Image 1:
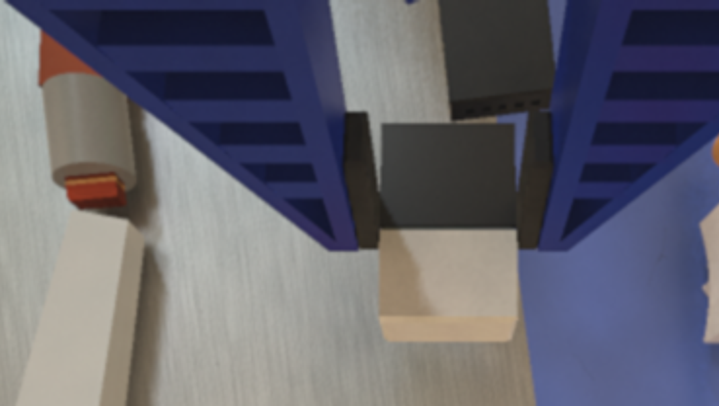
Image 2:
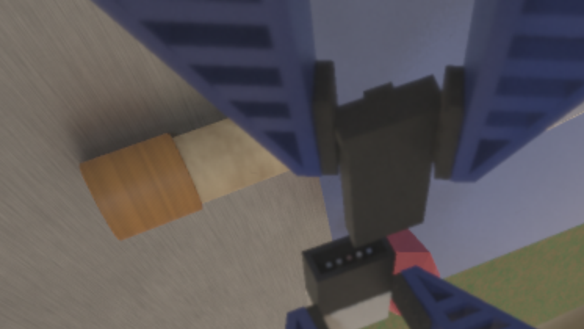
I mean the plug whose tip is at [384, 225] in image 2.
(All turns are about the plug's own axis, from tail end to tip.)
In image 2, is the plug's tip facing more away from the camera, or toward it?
Away
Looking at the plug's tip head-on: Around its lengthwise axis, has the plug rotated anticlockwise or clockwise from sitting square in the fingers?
Clockwise
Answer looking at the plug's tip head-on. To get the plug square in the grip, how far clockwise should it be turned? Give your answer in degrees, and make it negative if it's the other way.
-24.0
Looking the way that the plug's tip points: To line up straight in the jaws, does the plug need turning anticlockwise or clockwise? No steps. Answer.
Clockwise
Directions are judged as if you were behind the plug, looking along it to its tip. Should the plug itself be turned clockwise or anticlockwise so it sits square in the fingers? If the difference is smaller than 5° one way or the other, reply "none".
Clockwise
